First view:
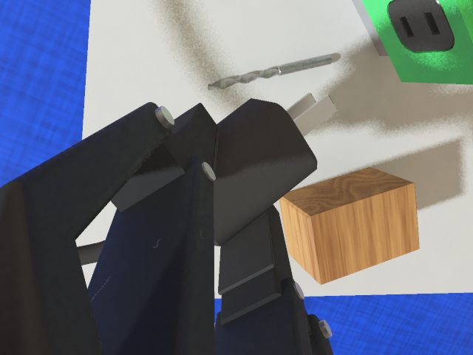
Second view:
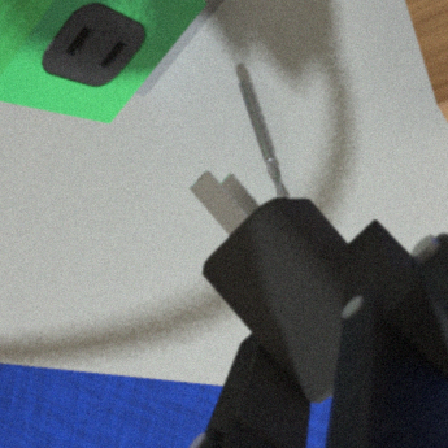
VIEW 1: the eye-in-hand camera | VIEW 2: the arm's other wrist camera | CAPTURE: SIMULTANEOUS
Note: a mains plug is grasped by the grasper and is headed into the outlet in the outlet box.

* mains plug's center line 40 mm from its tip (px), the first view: (231, 172)
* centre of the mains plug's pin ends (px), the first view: (323, 100)
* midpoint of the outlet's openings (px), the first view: (418, 25)
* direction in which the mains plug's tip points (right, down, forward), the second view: [-0.65, -0.76, 0.02]
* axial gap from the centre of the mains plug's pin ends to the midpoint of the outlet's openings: 43.8 mm
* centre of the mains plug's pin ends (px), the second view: (211, 180)
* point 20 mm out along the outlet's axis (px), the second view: (148, 108)

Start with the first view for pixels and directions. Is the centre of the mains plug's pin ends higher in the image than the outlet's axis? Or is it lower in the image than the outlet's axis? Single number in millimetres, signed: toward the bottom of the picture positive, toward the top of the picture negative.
0.1

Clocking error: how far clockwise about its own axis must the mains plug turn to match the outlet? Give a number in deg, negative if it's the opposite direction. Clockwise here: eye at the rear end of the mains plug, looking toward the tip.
0.0
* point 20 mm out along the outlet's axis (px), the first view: (375, 59)
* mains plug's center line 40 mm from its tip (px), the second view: (316, 302)
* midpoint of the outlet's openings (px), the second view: (97, 48)

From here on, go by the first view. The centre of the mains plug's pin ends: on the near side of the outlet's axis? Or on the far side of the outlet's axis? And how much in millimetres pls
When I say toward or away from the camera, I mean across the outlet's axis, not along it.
far side, 0.2 mm
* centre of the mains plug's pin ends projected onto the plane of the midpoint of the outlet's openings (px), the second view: (98, 48)
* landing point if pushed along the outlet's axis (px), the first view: (418, 25)

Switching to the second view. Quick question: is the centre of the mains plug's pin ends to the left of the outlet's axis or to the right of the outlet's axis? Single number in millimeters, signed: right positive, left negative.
0.2
